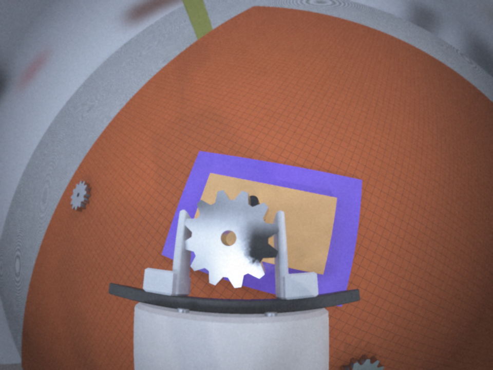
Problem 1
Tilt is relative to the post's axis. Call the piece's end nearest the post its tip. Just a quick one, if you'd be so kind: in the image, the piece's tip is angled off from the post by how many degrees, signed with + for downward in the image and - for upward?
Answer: -4.7°
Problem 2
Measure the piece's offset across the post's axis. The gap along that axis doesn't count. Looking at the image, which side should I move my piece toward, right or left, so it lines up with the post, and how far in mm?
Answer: Right, 8 mm
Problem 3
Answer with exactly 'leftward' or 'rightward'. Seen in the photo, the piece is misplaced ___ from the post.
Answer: leftward
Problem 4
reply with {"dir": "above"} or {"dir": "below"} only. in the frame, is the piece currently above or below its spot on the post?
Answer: {"dir": "below"}
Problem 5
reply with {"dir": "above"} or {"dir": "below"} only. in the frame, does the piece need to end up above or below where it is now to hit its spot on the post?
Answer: {"dir": "above"}
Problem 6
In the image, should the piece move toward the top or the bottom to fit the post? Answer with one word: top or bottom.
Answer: top
